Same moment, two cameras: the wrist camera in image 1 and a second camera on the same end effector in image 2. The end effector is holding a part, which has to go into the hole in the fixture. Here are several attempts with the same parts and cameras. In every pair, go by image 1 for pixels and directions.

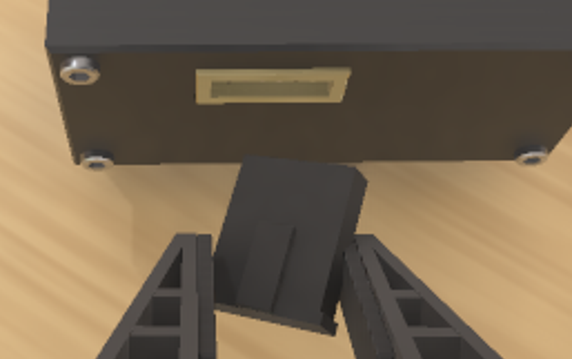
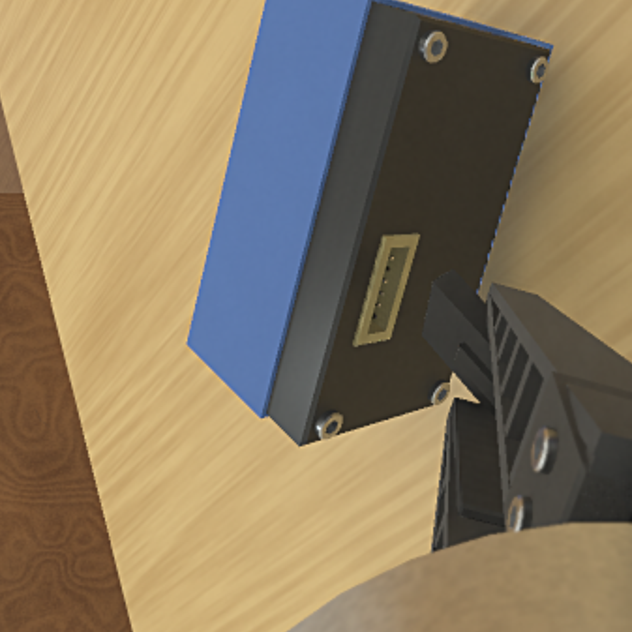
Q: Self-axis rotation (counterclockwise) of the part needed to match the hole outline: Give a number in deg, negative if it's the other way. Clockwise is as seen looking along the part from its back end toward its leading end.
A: -30
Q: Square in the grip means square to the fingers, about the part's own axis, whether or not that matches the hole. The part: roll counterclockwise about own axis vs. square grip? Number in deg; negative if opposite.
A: +30
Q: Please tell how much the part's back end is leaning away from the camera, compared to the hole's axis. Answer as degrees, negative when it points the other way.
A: +3
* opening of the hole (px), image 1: (271, 89)

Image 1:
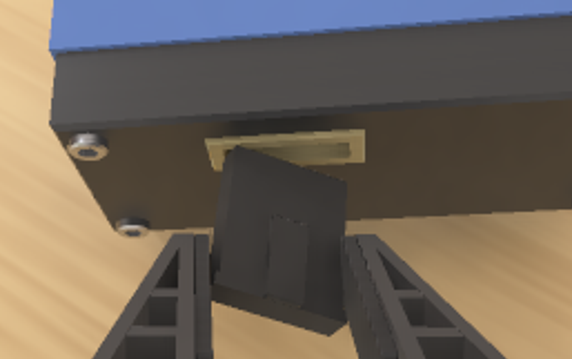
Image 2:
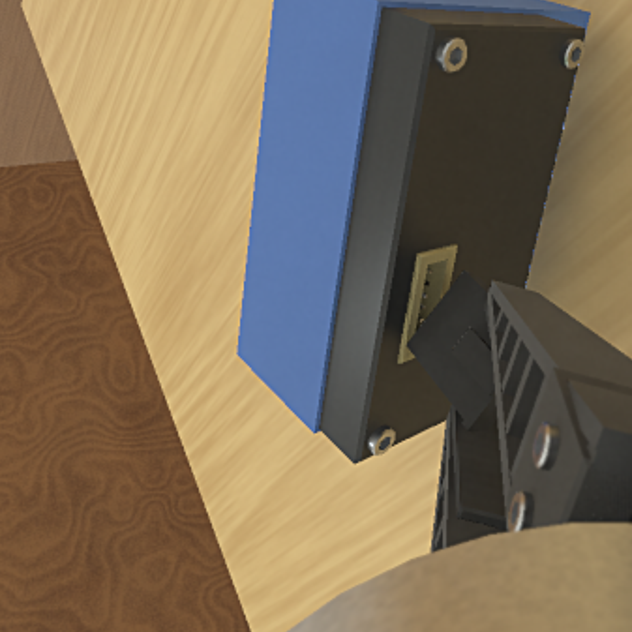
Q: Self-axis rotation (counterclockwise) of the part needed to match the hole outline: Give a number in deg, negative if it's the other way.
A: +29
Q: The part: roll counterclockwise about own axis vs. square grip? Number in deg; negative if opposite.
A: -21
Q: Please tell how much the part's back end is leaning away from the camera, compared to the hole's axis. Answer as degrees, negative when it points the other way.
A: -9
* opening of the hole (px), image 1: (286, 153)

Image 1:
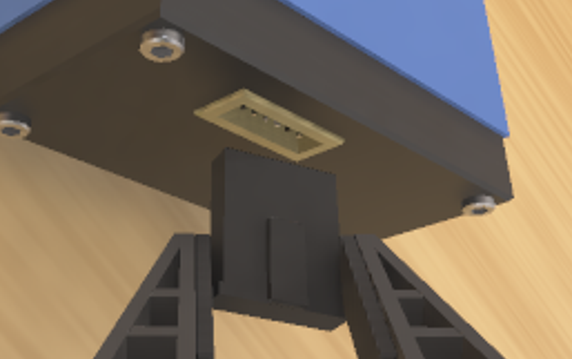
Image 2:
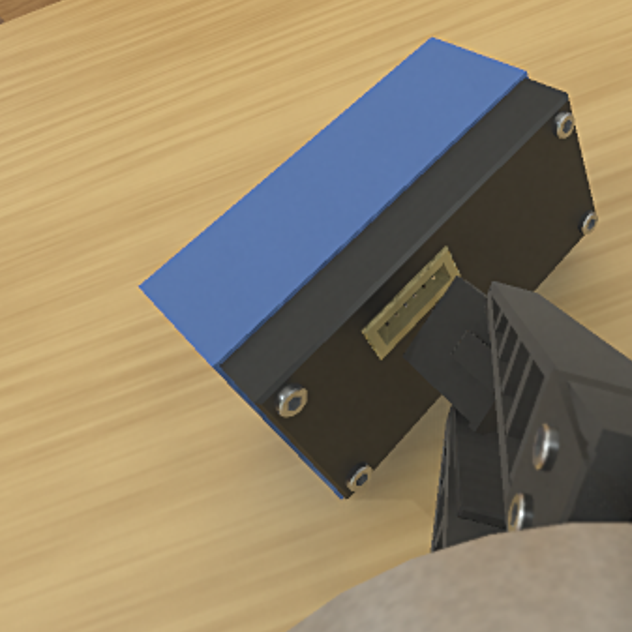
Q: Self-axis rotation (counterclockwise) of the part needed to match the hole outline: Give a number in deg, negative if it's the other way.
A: -22
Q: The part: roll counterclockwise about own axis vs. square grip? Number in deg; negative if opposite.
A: -23
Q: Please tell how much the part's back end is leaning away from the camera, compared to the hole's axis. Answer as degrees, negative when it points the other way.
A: -5
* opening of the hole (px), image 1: (271, 130)

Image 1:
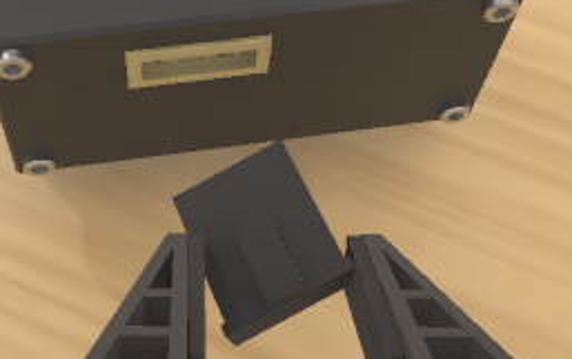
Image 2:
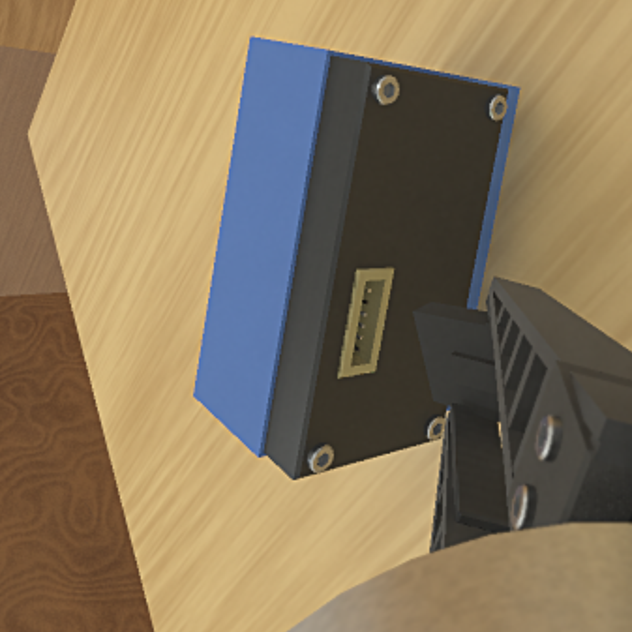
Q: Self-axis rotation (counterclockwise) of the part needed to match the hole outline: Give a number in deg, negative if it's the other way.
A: -18
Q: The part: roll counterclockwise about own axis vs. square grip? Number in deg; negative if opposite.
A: +20
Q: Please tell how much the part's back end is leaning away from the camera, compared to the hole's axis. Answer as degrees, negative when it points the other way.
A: -3
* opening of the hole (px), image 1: (199, 65)

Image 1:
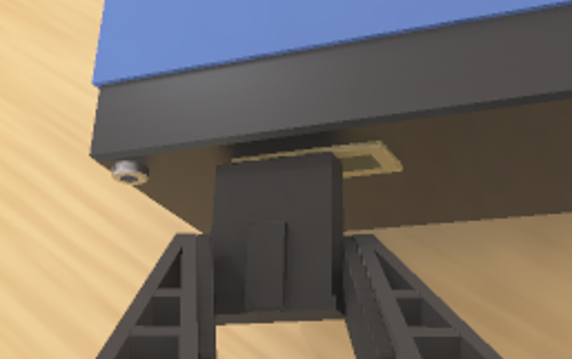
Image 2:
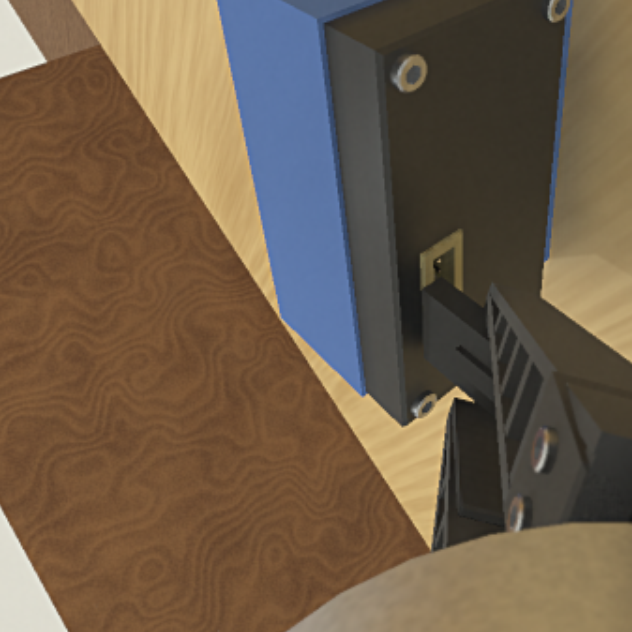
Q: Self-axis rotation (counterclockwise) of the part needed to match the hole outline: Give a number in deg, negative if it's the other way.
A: +1
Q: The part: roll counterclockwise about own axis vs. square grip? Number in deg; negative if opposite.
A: +27
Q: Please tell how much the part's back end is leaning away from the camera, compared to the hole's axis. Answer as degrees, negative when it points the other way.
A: -1
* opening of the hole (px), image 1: (316, 168)
